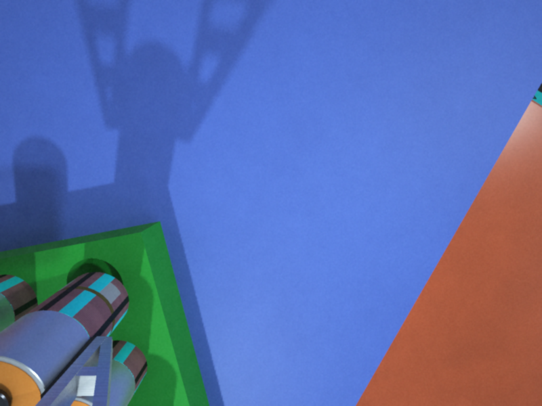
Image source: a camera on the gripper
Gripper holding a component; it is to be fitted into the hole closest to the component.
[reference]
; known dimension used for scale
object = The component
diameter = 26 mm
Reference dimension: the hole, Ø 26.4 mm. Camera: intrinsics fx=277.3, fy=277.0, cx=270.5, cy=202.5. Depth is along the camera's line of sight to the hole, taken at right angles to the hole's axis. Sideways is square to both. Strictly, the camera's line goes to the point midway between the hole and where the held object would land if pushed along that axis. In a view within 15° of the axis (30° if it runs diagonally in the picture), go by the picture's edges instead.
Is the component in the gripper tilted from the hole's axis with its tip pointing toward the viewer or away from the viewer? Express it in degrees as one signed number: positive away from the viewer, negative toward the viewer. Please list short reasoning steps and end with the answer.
If it were straight, the component would be seen about 42° from end-on
It's seen about 38° from end-on
Its back end leans 42 - 38 = 4° toward the viewer, so its tip points away from the viewer
So: 4
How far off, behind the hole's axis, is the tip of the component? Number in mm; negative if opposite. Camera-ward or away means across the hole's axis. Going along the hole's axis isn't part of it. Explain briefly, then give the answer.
Tip at (98, 300), hole at (95, 285)
Gap along the axis ≈ 9.6 mm
Pushed straight in, it lands at (111, 289)
Its miss has a component of 9.0 px toward the viewer
Scale that way ≈ 1.98 px/mm
Offset = 9.0 / 1.98 = 4.5 mm
So: -4.5
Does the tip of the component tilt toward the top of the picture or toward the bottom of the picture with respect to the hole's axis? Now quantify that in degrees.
3° up
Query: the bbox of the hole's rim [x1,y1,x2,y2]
[66, 258, 123, 311]
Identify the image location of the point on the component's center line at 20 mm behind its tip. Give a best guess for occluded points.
(68, 328)
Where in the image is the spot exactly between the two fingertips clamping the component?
(49, 343)
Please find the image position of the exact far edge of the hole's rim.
(74, 301)
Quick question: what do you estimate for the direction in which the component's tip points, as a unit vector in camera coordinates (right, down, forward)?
[-0.08, -0.17, 0.98]
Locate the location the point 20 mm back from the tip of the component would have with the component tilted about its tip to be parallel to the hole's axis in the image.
(63, 328)
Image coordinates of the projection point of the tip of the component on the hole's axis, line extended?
(80, 295)
